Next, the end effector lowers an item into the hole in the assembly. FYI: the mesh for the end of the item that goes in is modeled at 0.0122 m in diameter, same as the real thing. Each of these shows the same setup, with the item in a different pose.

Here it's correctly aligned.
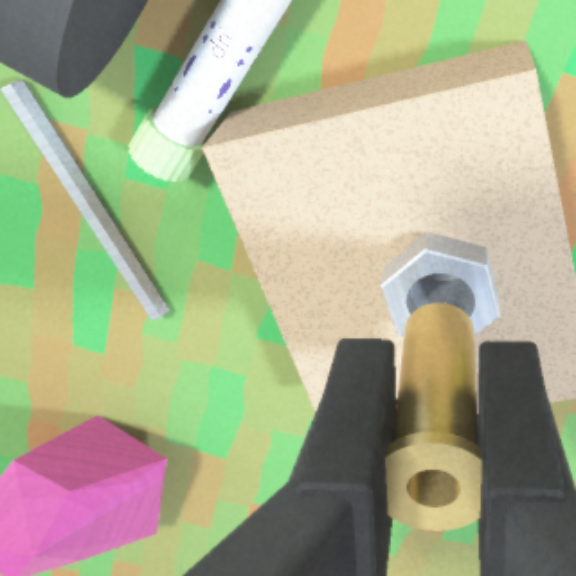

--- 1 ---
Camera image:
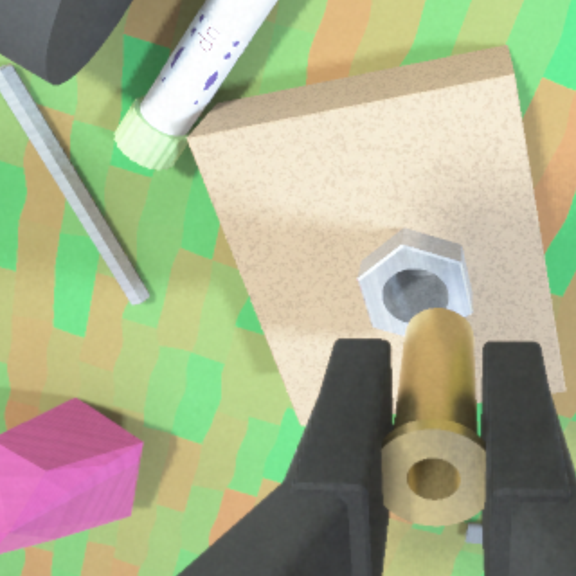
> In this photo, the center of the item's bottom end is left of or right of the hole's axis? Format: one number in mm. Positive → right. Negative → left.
+5

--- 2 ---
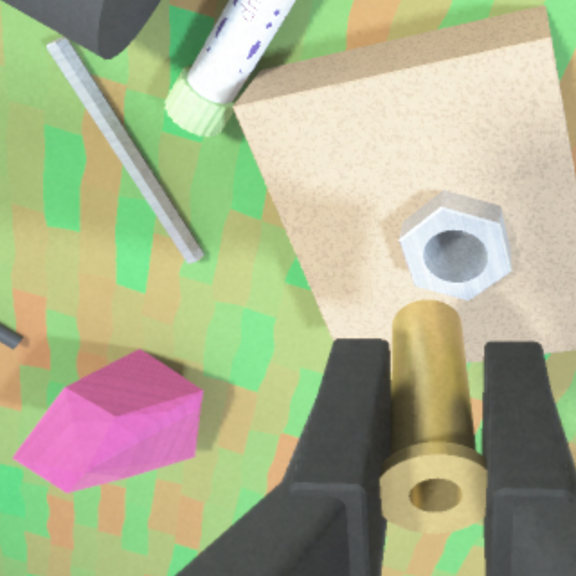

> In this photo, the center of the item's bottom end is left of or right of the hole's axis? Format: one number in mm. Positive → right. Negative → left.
-4

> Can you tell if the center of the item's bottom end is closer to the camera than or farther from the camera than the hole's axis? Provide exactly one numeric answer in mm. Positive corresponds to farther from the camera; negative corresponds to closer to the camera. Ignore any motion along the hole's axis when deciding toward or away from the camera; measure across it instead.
+1

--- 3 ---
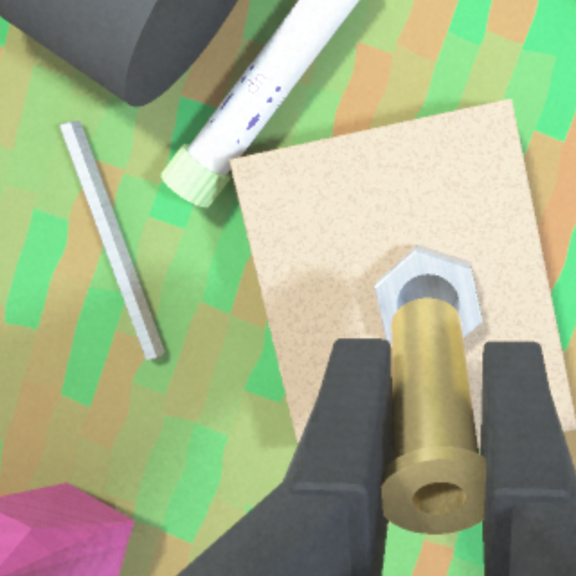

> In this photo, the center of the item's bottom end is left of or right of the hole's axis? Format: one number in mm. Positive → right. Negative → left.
0

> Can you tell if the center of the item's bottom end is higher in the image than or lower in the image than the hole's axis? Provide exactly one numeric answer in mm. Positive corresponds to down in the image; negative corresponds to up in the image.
-2

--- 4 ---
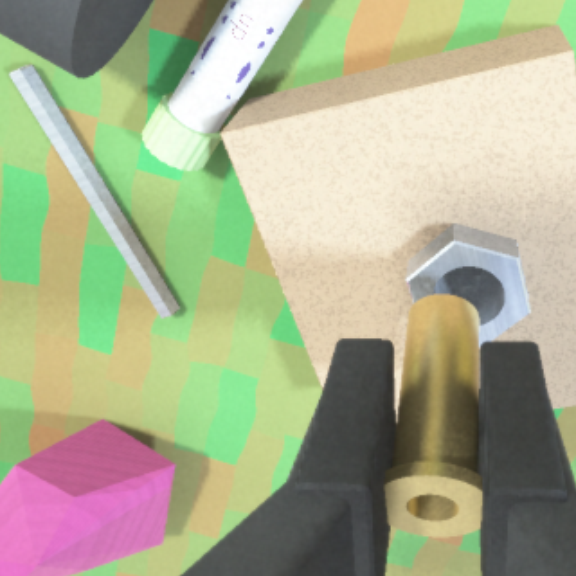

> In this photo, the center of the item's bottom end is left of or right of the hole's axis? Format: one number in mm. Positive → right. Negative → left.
-4

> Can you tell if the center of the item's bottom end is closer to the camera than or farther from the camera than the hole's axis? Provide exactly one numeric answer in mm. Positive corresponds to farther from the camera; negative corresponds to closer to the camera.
+1

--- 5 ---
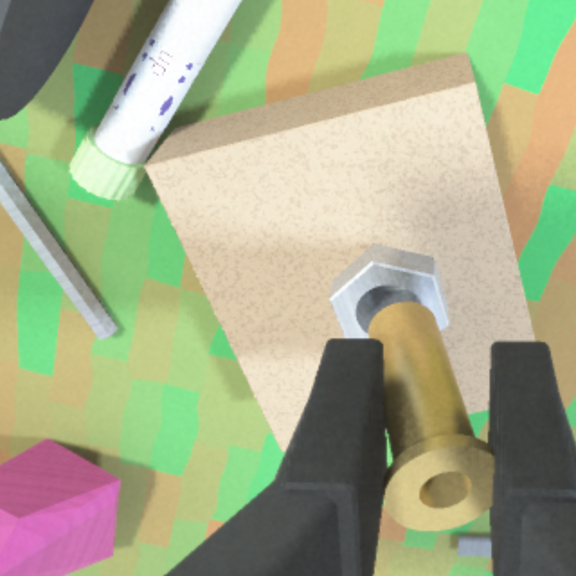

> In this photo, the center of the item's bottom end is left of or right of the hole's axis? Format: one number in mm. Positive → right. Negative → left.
+2

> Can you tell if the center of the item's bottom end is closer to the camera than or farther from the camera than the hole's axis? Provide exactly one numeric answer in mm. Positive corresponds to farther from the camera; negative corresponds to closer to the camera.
-3

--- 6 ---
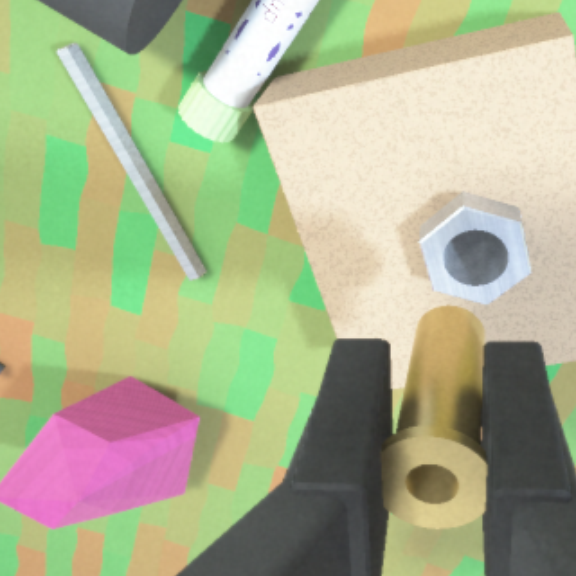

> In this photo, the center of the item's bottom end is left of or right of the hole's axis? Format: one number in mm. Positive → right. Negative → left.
-5

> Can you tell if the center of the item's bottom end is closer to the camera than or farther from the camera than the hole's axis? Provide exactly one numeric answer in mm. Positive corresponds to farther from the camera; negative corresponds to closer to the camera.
+4
